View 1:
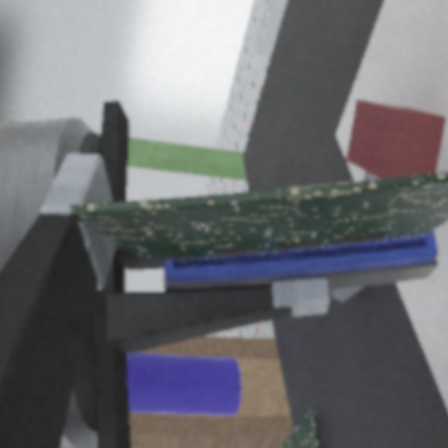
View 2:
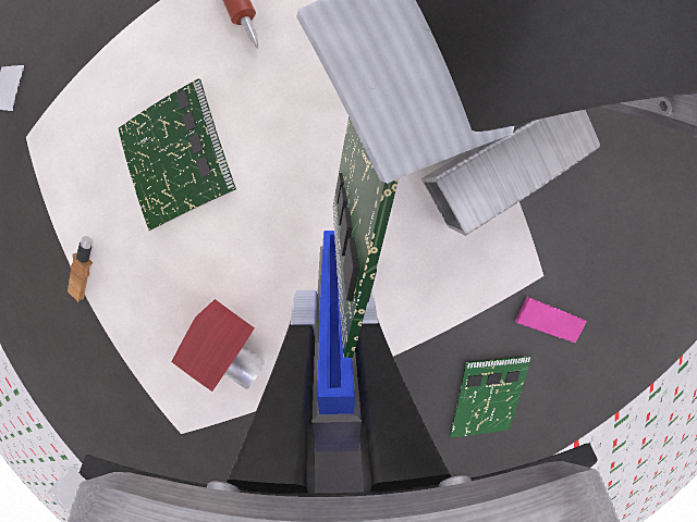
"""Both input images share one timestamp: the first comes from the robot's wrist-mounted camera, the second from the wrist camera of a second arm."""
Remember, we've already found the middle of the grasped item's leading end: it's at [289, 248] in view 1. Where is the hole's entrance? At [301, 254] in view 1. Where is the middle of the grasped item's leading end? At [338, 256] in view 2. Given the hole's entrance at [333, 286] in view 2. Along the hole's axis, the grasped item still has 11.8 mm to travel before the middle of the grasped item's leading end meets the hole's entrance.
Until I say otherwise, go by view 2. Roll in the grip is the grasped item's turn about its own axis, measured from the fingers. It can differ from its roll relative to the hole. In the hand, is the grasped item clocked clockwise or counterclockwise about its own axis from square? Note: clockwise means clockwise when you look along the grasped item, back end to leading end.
Counterclockwise
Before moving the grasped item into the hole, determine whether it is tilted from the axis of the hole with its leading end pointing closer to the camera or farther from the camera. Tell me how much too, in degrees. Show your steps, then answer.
If it were straight, the grasped item would be seen about 60° from end-on
It's seen about 61° from end-on
Its back end leans 61 - 60 = 1° farther from the camera, so its leading end points closer to the camera
Answer: Closer, 1°
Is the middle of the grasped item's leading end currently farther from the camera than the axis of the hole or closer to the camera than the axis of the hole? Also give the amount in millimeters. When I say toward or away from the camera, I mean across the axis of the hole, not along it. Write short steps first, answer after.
View 2: leading end at [338, 256], hole at [333, 286]
View 1: leading end at [289, 248], hole at [301, 254]
Let g be the gap along the axis, d the offset away from view 2's camera, and s the offset to the right in view 2
s ≈ 1.5 mm
In view 2 it looks 7.6 mm out along the axis: 0.82 g + 0.58 d - 0.01 s = 7.6
In view 1 it looks -3.1 mm across the axis (right is positive): 0.98 d + 0.18 s = -3.1
Solving: g = 11.7 mm, d = -3.4 mm
Answer: Closer, 3.4 mm
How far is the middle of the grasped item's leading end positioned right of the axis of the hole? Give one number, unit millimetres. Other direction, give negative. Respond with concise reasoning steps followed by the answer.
Leading end at [338, 256], hole at [333, 286]
Gap along the axis ≈ 11.8 mm
Pushed straight in, it lands at [338, 293]
Its miss has a component of 5.2 px right
Scale that way ≈ 3.59 px/mm
Offset = 5.2 / 3.59 = 1.4 mm
Answer: 1.4
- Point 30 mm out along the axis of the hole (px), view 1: [305, 217]
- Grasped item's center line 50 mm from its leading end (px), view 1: [297, 208]
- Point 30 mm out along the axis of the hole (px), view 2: [332, 183]
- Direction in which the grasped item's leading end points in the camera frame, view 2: [-0.18, 0.86, 0.48]
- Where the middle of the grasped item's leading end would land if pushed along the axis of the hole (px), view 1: [289, 260]
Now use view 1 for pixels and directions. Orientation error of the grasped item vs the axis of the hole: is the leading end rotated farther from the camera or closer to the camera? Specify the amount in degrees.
Farther, 9°
